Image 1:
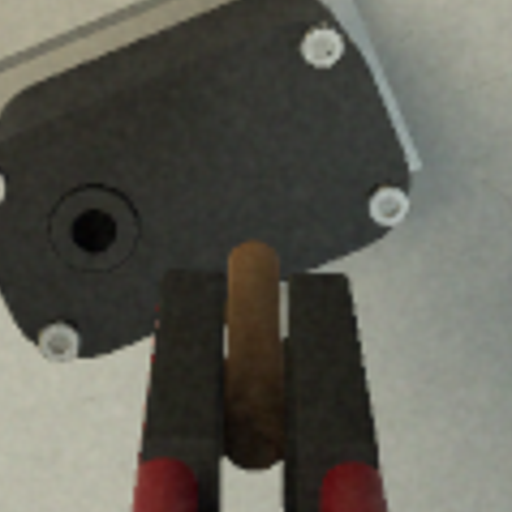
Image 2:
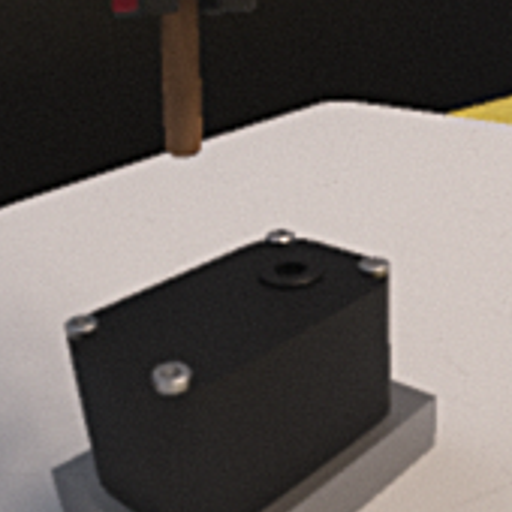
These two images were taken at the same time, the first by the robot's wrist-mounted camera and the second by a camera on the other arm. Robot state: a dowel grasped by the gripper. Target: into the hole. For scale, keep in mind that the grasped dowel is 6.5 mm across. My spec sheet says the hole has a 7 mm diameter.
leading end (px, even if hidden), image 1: (254,260)
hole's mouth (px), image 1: (93,231)
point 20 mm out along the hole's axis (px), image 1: (86,284)
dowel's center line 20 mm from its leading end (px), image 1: (254,349)
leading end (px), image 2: (184,156)
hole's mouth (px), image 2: (290,268)
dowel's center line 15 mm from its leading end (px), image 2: (180,71)
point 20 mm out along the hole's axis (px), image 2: (284,176)
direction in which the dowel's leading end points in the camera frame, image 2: [0.02, 0.99, 0.13]
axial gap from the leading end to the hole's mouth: 30 mm
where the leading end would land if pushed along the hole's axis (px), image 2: (200,305)
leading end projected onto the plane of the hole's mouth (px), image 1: (239,185)

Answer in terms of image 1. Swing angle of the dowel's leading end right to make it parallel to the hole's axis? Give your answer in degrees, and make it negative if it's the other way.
-4

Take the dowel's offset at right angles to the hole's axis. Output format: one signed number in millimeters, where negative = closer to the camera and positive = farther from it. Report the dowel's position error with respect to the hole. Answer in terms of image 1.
-7

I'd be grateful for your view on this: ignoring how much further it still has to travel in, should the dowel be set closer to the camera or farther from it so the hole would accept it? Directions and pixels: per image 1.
farther

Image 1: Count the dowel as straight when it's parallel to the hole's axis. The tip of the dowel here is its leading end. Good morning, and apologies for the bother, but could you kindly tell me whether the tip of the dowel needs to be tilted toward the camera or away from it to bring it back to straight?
Away

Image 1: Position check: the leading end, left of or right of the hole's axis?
right

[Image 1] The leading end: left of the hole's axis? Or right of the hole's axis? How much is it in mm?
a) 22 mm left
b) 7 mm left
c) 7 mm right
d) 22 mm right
d

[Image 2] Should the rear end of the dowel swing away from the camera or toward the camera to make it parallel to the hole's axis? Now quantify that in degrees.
toward, 8°

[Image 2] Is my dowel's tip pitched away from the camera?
No.
